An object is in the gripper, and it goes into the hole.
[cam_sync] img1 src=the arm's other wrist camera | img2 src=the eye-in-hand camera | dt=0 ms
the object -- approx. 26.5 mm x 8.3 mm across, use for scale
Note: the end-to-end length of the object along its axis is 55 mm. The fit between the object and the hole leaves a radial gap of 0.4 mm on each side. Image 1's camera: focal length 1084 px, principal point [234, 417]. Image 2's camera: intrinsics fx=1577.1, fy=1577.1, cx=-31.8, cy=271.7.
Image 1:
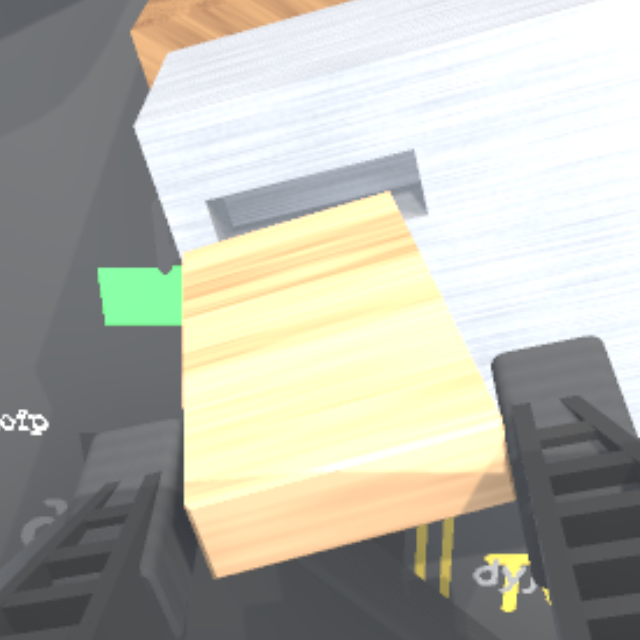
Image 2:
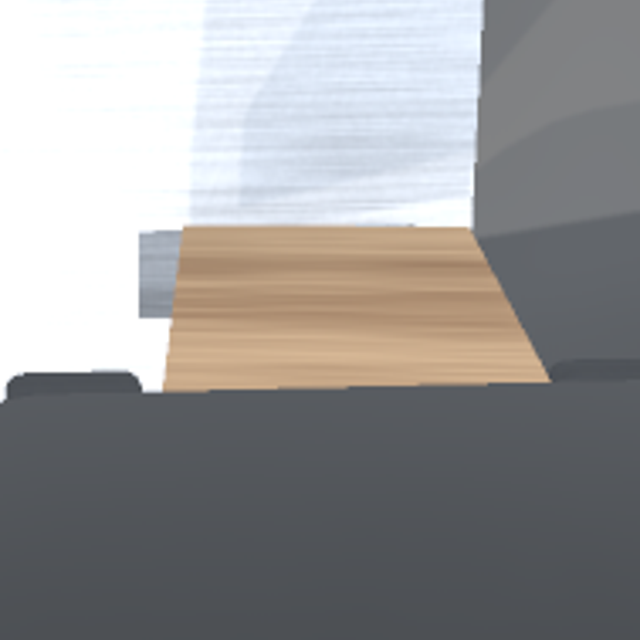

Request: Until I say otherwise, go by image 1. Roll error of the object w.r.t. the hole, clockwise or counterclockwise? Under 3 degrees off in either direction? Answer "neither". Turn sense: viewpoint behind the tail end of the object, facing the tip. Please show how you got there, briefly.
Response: Across its tip, its midline runs from [196, 279] to [392, 221]
Matched to the hole, that would run from [196, 279] to [392, 221]
So it's rolled about 0°
=> neither
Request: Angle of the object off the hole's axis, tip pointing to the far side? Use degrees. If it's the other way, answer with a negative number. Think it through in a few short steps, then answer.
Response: Tip at [293, 251]
50 mm back along its center line: [345, 472]
If it were straight, that would be at [268, 505]
The difference has a component of 35.3 px to the near side
At about 8.99 px/mm, that's 35.3 / 8.99 = 3.9 mm
Its tail end leans asin(3.9 / 50) = 4° that way, so its tip points to the far side
=> +4
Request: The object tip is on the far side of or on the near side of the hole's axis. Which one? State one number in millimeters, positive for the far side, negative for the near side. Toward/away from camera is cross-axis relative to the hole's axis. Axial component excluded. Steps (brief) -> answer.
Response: Image 1: tip at [293, 251], hole at [316, 207]
Image 2: tip at [322, 266], hole at [275, 272]
Let g be the gap along the axis, d the offset away from image 1's camera, and s the offset to the right in image 1
s ≈ -2.4 mm
In image 1 it looks 5.5 mm out along the axis: 0.41 g + 0.91 d + 0.02 s = 5.5
In image 2 it looks 2.0 mm out along the axis: 0.31 g - 0.59 d - 0.75 s = 2.0
Solving: g = 6.6 mm, d = 3.1 mm
=> +3.1
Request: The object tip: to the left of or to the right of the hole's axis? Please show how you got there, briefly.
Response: Tip at [293, 251], hole at [316, 207]
Gap along the axis ≈ 6.5 mm
Pushed straight in, it lands at [295, 228]
Its miss has a component of 18.7 px left
Scale that way ≈ 7.73 px/mm
Offset = 18.7 / 7.73 = 2.4 mm
=> left
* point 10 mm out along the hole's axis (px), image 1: [313, 242]
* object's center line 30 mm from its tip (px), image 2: [341, 376]
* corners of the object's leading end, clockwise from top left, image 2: [187, 227], [463, 230], [458, 306], [187, 301]
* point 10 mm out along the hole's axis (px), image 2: [293, 299]
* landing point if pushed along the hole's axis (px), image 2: [309, 250]
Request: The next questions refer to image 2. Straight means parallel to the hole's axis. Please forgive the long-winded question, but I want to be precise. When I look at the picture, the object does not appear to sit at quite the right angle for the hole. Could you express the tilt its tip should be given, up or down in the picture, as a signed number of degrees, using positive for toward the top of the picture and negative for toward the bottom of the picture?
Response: -2°
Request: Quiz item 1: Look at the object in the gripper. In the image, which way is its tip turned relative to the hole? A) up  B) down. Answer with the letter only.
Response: A
